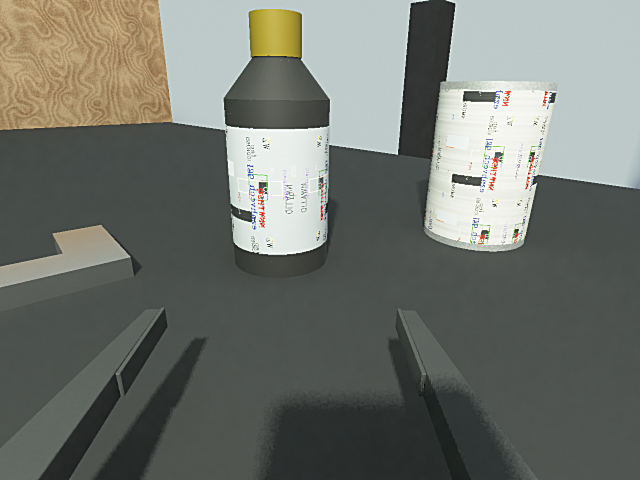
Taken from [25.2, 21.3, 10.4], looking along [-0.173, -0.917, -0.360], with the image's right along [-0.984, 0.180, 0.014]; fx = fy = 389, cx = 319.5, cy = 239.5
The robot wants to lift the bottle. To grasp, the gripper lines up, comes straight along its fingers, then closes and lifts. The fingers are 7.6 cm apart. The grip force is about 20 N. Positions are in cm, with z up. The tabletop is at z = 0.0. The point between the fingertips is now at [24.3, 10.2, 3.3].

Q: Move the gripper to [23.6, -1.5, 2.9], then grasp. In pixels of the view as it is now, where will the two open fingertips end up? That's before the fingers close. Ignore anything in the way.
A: [213, 218] and [337, 220]

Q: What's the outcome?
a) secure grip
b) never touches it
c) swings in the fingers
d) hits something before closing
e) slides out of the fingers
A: a

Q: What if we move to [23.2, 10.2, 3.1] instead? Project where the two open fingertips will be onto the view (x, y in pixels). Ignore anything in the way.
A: [201, 319] and [426, 320]

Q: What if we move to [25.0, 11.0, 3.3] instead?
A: [138, 332] and [383, 333]

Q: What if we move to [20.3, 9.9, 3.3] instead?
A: [286, 302] and [498, 303]

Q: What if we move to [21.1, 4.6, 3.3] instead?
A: [257, 247] and [416, 248]

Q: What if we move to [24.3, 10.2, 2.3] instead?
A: [170, 342] and [393, 343]

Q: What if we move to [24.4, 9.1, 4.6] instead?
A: [164, 267] and [384, 269]

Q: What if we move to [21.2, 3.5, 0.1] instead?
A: [258, 295] and [400, 296]
